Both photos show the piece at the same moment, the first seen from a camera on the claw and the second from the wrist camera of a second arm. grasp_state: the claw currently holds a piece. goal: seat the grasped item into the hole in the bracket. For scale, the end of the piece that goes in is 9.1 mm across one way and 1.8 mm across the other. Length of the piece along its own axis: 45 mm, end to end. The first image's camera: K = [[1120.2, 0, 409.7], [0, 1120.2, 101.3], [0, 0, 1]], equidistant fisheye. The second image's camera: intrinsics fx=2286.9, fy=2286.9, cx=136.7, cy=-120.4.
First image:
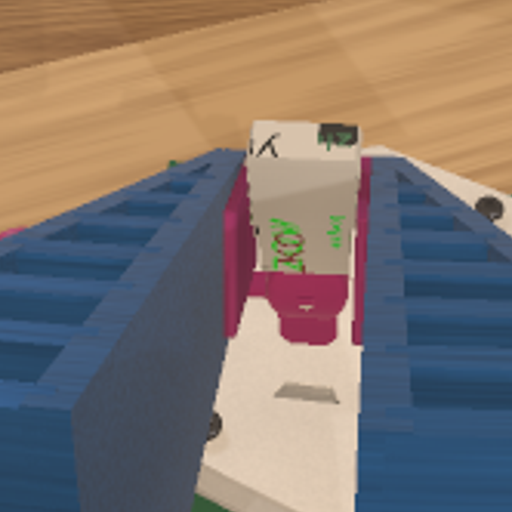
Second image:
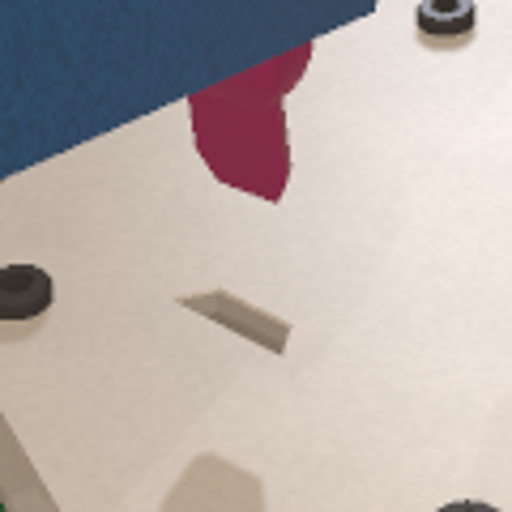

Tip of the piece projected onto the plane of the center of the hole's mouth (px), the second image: (261, 299)
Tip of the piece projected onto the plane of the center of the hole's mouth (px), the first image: (308, 378)
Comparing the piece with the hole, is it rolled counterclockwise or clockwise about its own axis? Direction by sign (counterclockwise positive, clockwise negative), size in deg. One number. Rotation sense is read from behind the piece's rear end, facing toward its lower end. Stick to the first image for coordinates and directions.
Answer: 3
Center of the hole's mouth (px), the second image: (239, 315)
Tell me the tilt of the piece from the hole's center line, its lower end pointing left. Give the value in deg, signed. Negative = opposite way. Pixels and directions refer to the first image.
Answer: -1
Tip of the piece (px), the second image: (252, 189)
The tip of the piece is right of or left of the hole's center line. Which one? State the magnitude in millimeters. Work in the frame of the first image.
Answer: Right, 0.3 mm
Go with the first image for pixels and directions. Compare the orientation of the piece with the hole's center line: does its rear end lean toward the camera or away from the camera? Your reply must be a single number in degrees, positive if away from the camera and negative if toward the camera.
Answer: -2
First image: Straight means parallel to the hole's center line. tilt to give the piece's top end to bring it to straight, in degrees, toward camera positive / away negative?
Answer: -2°
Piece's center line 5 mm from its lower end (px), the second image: (245, 134)
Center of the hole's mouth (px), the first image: (307, 392)
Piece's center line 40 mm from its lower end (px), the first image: (304, 168)
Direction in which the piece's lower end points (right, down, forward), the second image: [0.14, 0.88, 0.45]
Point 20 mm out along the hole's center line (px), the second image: (219, 94)
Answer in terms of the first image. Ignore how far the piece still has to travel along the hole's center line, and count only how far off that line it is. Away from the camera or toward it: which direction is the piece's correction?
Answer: Toward the camera.
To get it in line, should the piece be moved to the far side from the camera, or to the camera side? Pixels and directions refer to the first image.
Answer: To the camera side, 2.7 mm.
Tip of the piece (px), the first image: (309, 341)
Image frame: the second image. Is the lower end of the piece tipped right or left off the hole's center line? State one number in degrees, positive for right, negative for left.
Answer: 2
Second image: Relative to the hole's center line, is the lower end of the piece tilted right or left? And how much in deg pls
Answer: Right, 2°
